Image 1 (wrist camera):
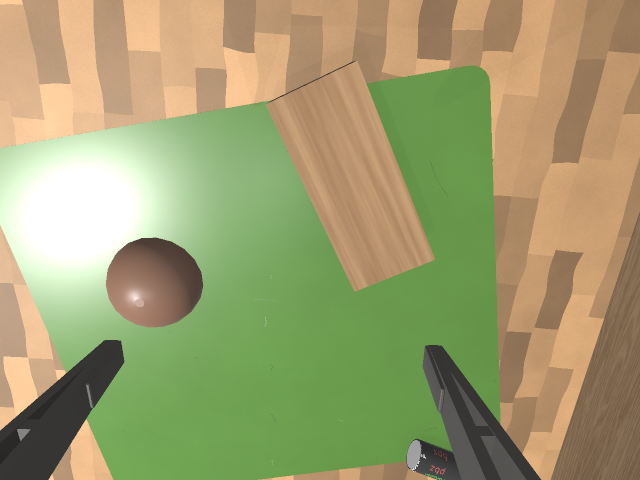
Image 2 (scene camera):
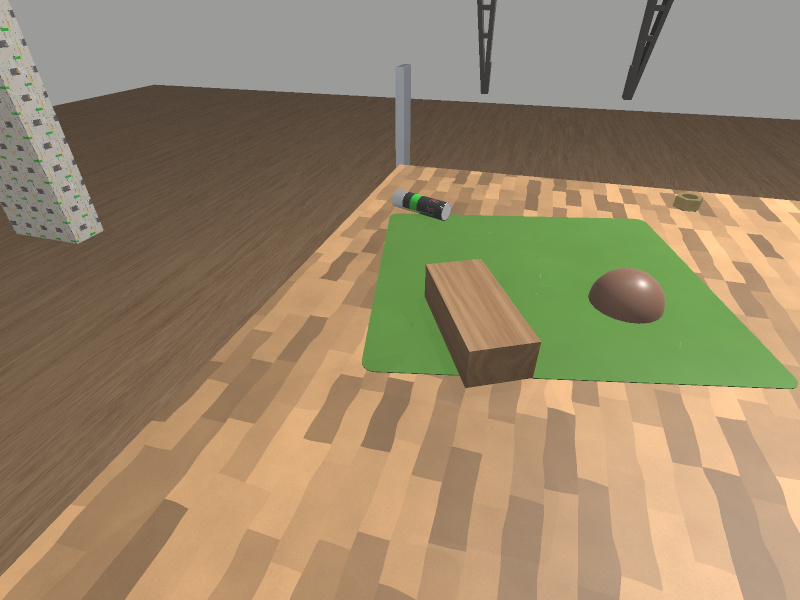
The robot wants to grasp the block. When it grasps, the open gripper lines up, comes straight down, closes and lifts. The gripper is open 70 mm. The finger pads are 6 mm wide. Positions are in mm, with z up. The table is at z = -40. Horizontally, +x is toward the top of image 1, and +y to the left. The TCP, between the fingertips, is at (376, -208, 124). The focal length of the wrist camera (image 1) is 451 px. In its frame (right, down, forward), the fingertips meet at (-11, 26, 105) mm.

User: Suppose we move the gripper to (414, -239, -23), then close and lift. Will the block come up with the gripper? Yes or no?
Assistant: No
